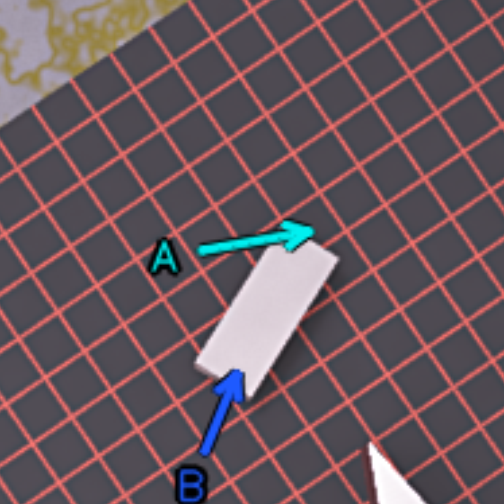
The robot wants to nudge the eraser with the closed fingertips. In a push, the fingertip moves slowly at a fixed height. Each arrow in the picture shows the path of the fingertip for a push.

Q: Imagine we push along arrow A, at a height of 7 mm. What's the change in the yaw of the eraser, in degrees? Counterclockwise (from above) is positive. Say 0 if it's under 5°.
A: -23
